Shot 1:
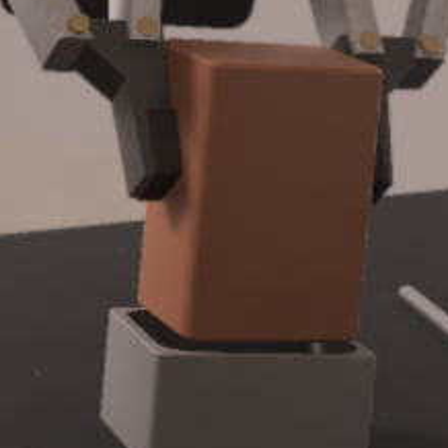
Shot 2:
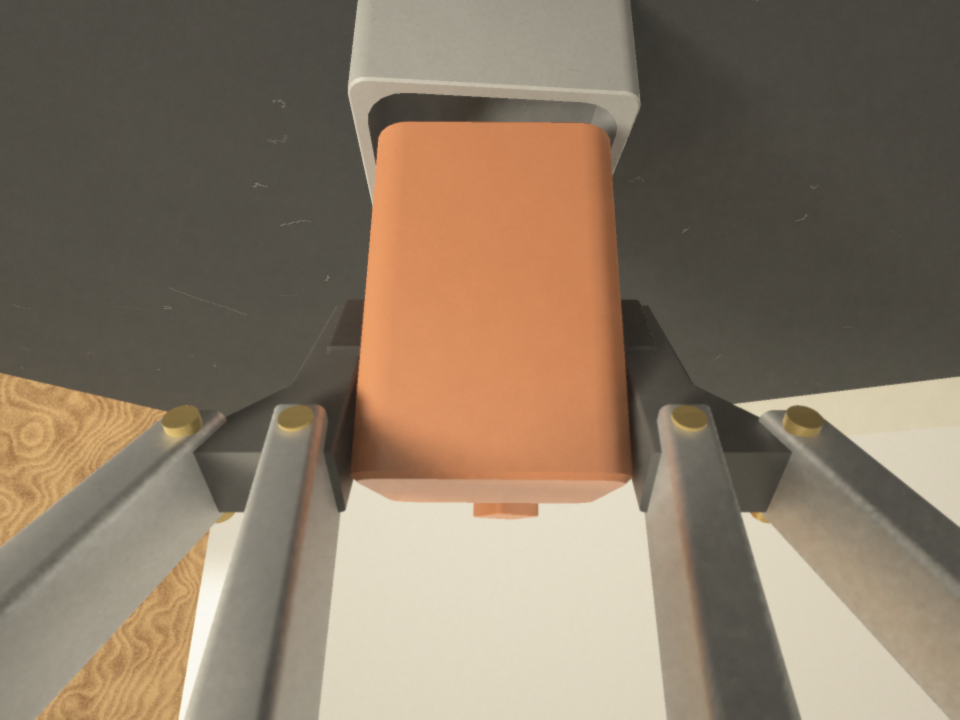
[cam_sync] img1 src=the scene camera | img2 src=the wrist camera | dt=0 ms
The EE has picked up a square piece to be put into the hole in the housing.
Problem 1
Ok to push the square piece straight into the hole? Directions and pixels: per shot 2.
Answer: No. Twist the square piece 3.8° clockwise, as seen from its tail end. Then push it straight in.
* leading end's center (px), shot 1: [246, 322]
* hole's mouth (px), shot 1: [240, 331]
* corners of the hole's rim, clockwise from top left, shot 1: [119, 308], [307, 312], [366, 354], [166, 351]
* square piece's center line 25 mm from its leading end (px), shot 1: [256, 208]
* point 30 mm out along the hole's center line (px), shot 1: [252, 194]
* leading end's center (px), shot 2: [493, 189]
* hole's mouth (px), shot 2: [488, 180]
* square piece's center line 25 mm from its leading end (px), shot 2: [493, 305]
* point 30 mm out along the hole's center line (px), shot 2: [487, 319]
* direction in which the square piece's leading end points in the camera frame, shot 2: [0.01, -0.95, 0.32]
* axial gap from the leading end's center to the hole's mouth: 2.0 mm
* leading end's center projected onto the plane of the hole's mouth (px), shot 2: [494, 181]
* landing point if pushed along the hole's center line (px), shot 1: [245, 331]
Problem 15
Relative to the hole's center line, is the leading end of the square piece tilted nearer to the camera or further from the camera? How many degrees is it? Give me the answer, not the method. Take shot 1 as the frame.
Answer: 1.3° further
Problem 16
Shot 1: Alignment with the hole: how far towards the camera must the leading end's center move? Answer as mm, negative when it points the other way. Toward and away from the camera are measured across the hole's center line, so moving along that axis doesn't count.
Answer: +0.3
